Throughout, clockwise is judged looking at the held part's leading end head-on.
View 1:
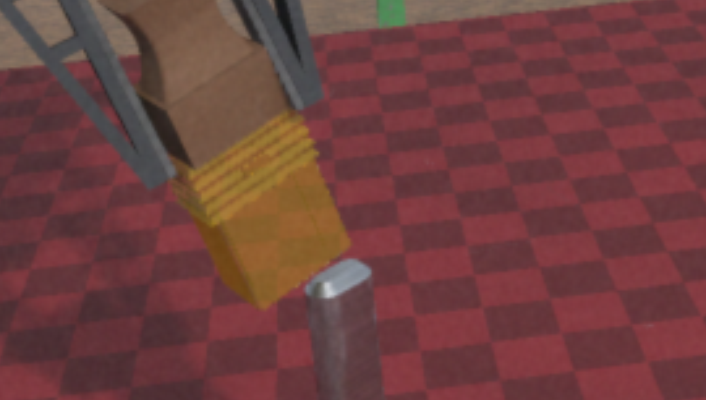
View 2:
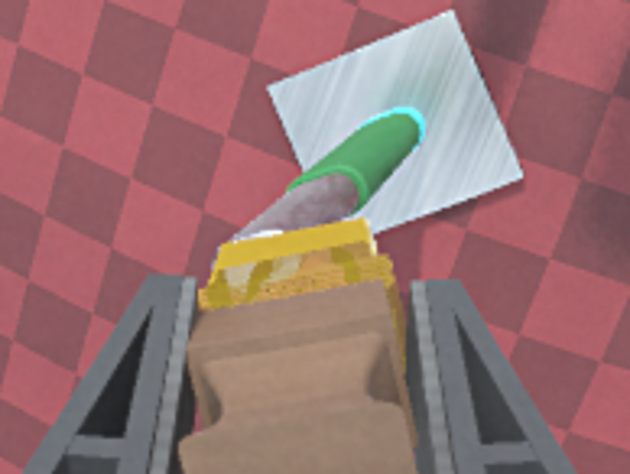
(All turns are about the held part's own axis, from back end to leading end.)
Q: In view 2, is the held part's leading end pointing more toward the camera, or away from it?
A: Away
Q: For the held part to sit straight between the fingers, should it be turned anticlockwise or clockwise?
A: Anticlockwise
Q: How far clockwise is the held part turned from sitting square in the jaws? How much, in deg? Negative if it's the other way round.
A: 12.3
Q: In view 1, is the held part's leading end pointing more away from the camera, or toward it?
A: Away
